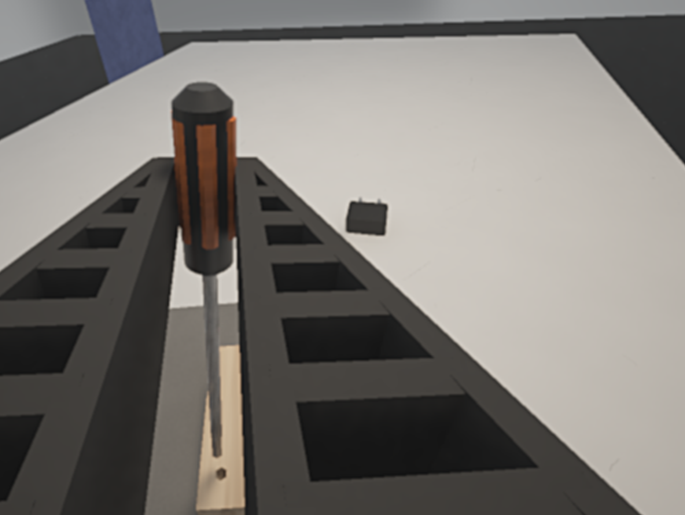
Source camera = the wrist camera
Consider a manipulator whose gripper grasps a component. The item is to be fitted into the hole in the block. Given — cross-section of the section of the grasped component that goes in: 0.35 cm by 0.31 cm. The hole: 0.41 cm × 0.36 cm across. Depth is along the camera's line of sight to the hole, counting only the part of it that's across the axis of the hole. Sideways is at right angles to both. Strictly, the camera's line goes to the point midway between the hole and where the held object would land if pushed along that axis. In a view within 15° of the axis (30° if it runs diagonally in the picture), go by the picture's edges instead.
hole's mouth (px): [221, 473]
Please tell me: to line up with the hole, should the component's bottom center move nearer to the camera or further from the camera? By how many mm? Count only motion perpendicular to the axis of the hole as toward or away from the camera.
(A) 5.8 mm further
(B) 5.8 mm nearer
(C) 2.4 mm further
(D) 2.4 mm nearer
D
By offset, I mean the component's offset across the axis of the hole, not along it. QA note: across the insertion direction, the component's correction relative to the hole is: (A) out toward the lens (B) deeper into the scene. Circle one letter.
A
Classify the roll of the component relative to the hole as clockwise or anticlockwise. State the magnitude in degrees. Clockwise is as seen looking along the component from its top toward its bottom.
Unclear from this view: probably between 9° clockwise and 20° anticlockwise. A closer look or another angle would help.
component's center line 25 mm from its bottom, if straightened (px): [202, 407]
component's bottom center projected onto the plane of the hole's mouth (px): [220, 465]
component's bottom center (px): [217, 453]
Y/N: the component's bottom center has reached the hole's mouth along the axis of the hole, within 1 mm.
no
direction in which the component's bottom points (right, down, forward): [-0.03, 0.85, 0.52]
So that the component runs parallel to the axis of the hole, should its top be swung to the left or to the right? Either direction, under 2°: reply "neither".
left
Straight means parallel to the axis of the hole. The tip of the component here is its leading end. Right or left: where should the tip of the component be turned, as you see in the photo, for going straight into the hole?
right
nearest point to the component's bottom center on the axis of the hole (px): [217, 461]
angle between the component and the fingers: 90°
